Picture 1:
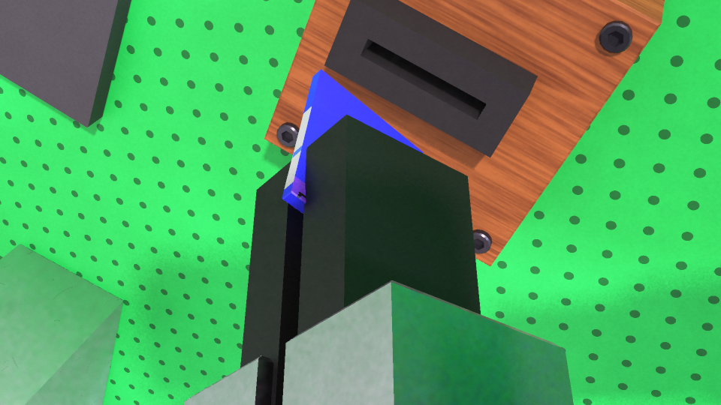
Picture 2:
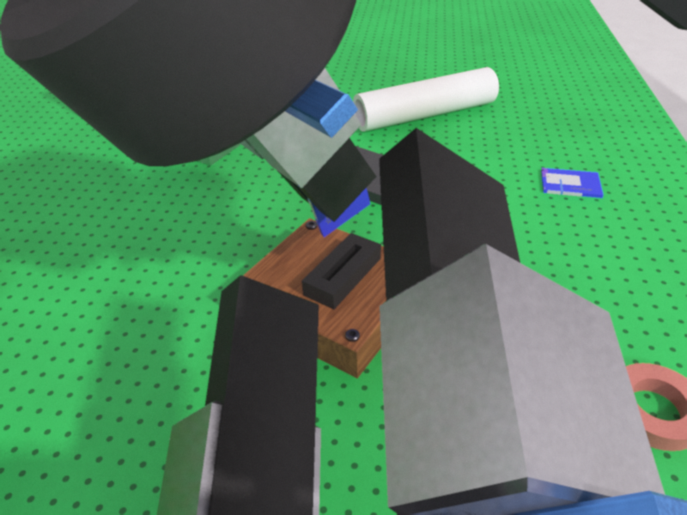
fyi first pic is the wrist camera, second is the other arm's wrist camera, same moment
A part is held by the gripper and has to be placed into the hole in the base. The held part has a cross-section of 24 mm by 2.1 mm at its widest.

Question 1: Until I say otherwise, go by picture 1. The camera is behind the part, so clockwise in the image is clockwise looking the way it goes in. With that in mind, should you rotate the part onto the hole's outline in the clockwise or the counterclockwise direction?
Rotate it in the counterclockwise direction.
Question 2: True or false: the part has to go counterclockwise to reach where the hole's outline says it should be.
True.
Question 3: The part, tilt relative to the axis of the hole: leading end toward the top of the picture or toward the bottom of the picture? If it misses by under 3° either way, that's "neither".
Up
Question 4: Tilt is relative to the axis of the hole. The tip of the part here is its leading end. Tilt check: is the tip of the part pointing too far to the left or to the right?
left
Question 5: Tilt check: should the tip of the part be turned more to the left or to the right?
right
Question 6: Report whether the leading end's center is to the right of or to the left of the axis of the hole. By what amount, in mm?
Left, 3.6 mm
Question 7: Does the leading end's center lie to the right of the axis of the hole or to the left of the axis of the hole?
Left
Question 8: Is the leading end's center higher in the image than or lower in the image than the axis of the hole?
Higher
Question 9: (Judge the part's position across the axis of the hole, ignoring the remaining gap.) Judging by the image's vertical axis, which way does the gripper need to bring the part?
Down
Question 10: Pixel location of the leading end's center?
(369, 115)
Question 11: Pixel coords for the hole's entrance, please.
(422, 79)
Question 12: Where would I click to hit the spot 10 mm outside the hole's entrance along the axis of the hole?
(407, 101)
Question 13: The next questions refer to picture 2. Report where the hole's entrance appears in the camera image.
(342, 261)
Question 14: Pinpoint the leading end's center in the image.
(346, 219)
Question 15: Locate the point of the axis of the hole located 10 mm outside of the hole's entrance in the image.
(341, 243)
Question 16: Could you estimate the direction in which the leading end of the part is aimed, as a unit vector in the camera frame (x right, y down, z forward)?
[0.20, 0.57, 0.79]
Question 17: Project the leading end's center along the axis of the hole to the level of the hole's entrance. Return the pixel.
(347, 256)
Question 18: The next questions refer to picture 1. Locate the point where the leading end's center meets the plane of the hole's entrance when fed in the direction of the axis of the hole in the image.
(404, 70)
